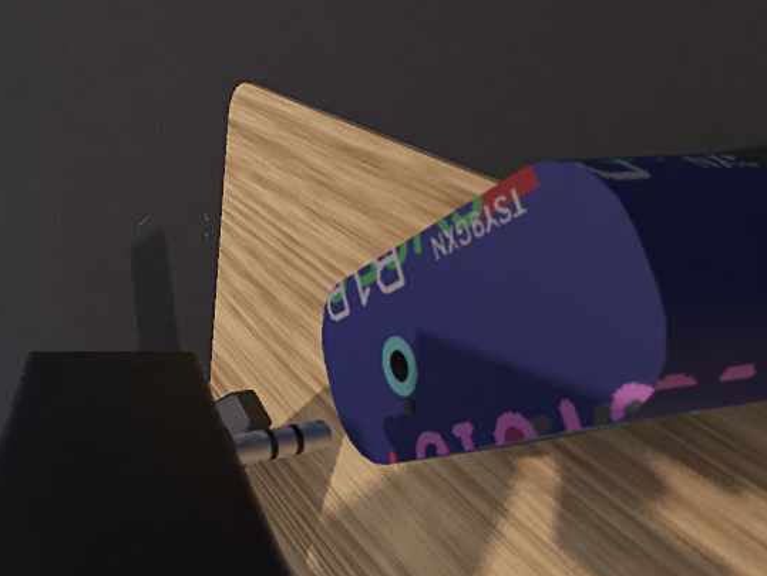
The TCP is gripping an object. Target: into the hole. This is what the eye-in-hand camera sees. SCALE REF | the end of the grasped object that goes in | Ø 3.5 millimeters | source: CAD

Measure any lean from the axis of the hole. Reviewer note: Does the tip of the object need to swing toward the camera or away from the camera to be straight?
The tip needs to swing 4.4° toward the camera.
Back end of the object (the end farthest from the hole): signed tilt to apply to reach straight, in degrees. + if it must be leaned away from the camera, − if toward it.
4.4°
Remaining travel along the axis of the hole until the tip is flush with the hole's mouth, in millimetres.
8.0 mm
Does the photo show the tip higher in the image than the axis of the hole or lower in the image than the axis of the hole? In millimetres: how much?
Lower, 6.7 mm
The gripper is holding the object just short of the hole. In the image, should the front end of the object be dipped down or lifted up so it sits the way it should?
down
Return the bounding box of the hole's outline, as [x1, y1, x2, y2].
[390, 349, 409, 382]
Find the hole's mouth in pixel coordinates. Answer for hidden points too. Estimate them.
x=399, y=366
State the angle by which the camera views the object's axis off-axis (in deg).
58.3°
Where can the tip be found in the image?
x=326, y=433
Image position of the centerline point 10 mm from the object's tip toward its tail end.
x=253, y=446
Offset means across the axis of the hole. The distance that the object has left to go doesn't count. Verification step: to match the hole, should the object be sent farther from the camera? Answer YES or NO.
NO
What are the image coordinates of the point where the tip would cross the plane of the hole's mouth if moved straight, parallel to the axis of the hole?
x=384, y=425
